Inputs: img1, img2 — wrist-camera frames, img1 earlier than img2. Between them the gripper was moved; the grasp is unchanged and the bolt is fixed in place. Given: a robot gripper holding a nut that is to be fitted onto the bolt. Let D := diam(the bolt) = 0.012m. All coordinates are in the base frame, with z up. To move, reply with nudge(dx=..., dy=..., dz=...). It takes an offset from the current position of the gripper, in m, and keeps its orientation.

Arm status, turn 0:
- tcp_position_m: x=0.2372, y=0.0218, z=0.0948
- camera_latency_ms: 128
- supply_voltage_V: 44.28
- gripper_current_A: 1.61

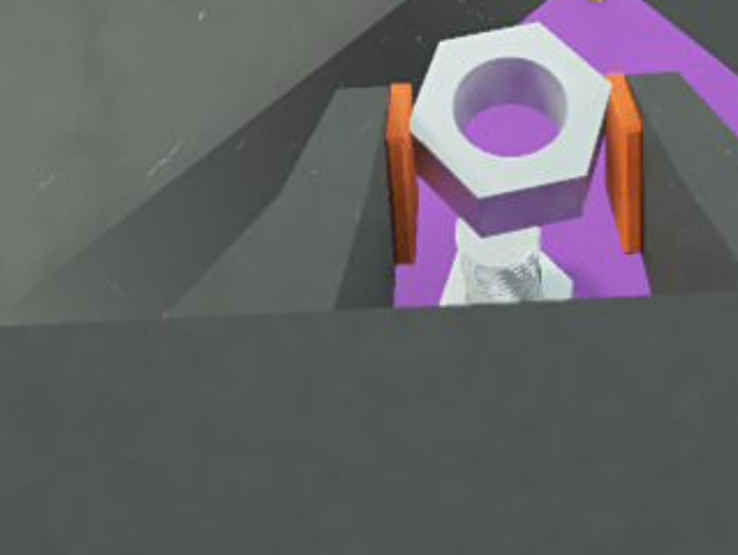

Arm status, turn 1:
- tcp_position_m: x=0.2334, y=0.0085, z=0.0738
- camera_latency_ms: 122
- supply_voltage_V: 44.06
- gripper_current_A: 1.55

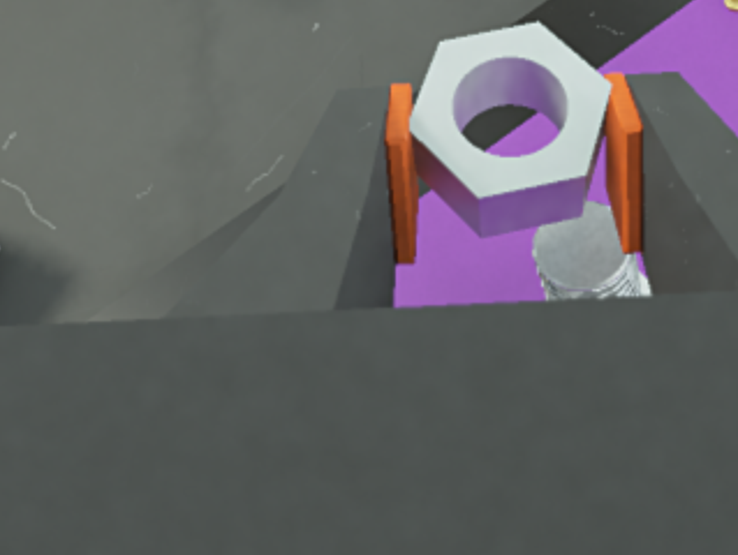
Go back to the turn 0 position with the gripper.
nudge(dx=0.0038, dy=0.0133, dz=0.0210)
